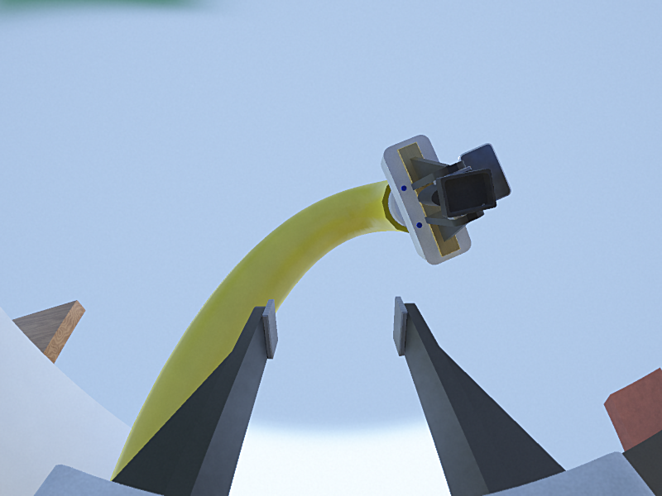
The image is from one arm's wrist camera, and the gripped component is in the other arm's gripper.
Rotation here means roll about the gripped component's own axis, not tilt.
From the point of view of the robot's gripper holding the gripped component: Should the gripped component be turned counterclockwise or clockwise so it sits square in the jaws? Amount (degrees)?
clockwise, 10.3°

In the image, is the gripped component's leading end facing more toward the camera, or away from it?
toward

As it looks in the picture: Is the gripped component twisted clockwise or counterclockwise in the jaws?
clockwise

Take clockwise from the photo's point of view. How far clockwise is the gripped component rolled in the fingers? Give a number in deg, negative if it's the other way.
+10.3
